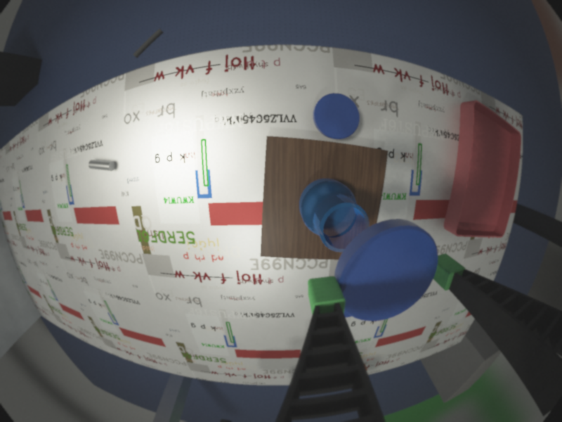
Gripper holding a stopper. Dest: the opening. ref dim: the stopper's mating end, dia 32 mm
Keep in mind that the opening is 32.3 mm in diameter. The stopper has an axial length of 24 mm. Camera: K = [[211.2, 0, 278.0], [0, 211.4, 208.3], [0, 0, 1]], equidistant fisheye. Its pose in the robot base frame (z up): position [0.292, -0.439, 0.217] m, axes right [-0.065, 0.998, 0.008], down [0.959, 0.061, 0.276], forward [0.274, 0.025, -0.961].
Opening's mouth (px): (345, 228)
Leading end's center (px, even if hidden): (372, 252)
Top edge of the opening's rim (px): (347, 206)
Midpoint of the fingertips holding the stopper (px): (386, 275)
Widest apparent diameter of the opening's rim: 45 px
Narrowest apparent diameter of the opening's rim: 39 px
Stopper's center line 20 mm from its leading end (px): (389, 275)
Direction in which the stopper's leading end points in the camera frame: [0.03, -0.28, 0.96]
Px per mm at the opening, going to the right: 1.3
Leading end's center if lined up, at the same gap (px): (374, 265)
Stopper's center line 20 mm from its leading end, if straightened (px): (390, 274)
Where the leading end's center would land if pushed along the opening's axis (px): (342, 218)
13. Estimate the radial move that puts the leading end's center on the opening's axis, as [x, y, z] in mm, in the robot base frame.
[7.5, 3.6, 0.0]
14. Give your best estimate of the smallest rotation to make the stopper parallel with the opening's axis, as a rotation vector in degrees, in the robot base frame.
[-2, 0, 0]
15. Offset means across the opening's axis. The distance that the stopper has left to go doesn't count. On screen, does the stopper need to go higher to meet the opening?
No
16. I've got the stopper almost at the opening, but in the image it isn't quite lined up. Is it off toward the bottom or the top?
top
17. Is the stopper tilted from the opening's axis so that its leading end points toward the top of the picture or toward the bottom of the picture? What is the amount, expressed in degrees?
0°
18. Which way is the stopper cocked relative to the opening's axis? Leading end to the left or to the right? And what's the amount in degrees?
Right, 2°
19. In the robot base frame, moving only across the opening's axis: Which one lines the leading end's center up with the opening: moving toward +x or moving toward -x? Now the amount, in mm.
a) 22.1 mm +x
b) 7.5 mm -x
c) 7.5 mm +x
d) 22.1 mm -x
c
